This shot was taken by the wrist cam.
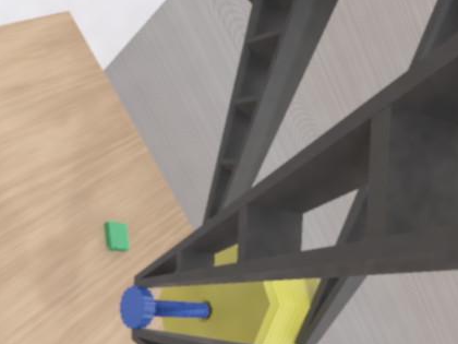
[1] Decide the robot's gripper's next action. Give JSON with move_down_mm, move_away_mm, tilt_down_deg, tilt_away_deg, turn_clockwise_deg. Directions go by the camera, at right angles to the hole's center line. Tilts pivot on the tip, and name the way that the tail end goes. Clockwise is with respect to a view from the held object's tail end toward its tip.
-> {"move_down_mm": 0.0, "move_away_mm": 0.0, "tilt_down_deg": 0, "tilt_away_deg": 0, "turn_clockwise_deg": 0}
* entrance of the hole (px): (203, 310)
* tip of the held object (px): (203, 310)
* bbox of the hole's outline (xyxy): [196, 301, 210, 319]
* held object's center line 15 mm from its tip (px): (167, 308)
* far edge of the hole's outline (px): (196, 310)
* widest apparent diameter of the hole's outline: 18 px
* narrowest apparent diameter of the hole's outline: 13 px
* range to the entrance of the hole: 12.7 cm
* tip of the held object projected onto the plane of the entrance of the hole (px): (203, 310)
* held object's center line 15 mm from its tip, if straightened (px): (167, 308)
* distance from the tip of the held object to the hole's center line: 0.0 mm
